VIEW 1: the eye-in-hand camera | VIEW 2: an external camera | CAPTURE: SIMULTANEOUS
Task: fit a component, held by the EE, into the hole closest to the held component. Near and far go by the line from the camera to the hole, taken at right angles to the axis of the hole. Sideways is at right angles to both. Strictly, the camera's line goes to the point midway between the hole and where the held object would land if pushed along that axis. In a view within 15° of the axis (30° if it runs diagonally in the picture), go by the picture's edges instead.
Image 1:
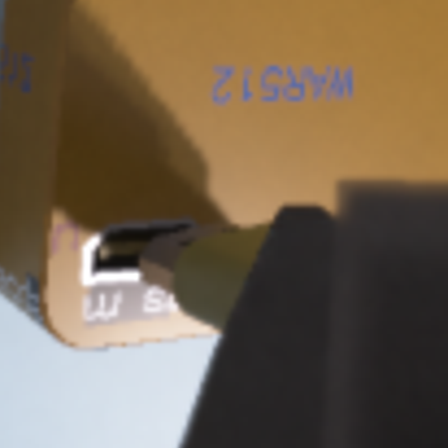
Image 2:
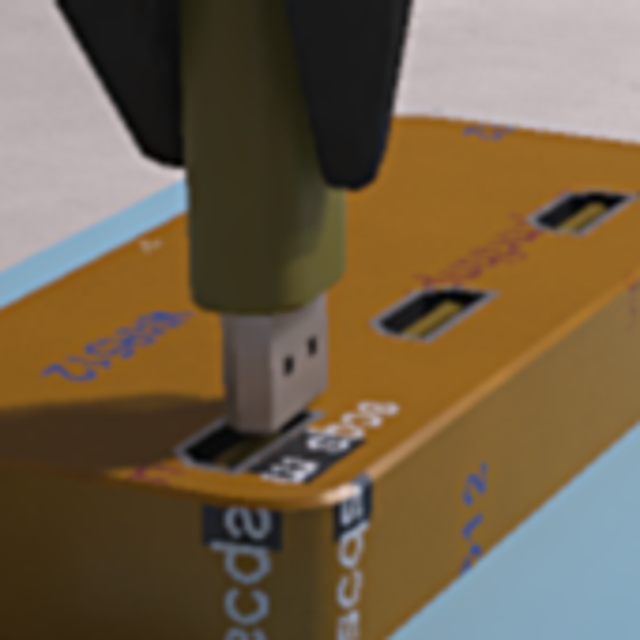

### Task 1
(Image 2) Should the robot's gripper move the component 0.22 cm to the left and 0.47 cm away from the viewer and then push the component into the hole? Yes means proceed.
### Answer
No. That move goes the wrong way. Swing the component's tail end 3° to the right and 4° toward the viewer, pivoting on its tip. Twist it 7° clockwise, as seen from its tail end. Shift the component 0.22 cm to the left and 0.47 cm toward the viewer. Then push it straight in.
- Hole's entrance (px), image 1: [148, 248]
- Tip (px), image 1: [190, 247]
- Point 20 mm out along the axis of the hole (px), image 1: [246, 310]
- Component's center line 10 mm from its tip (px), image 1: [242, 269]
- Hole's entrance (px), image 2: [243, 436]
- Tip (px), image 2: [273, 410]
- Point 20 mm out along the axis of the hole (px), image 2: [247, 167]
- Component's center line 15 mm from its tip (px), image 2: [267, 209]
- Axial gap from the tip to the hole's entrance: 0.05 cm
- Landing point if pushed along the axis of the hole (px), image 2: [272, 417]
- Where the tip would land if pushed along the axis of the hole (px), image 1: [187, 245]

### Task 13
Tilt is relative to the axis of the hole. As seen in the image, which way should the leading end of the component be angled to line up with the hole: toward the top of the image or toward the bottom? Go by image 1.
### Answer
top

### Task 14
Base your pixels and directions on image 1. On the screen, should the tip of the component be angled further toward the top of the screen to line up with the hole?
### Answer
Yes
